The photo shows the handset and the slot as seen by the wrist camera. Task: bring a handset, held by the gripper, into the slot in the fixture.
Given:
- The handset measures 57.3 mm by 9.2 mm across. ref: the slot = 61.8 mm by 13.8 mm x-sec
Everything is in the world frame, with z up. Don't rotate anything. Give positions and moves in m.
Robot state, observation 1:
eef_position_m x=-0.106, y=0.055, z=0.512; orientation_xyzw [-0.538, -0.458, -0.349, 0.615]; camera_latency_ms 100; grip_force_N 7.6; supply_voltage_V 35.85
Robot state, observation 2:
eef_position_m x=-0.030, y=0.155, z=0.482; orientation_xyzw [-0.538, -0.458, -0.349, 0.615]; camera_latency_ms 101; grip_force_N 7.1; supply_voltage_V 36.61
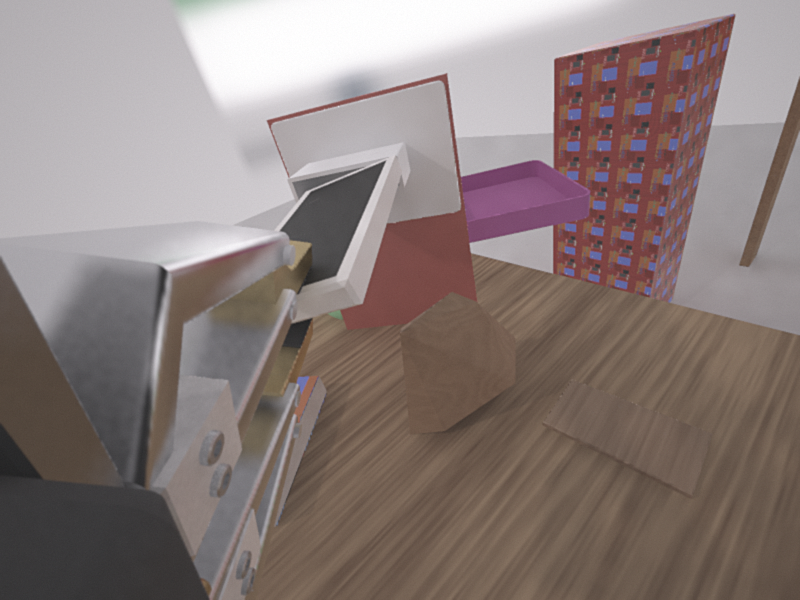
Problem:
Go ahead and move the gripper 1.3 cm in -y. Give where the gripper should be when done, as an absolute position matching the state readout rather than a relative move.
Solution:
x=-0.030, y=0.142, z=0.482
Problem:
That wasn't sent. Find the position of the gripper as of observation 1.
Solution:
x=-0.106, y=0.055, z=0.512
